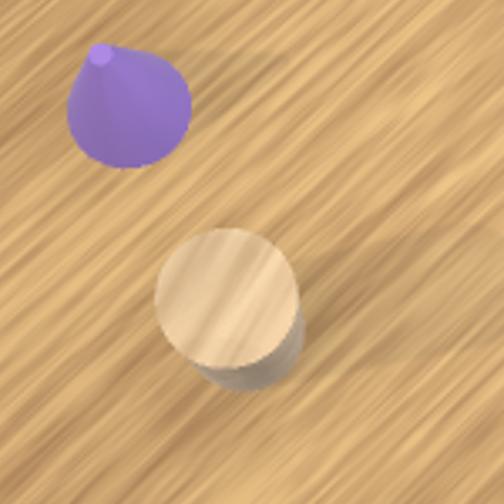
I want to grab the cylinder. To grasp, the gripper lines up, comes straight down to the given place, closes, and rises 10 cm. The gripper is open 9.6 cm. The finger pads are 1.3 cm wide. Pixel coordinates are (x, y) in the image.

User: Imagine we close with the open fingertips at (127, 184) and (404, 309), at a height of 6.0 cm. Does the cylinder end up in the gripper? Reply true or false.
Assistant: false
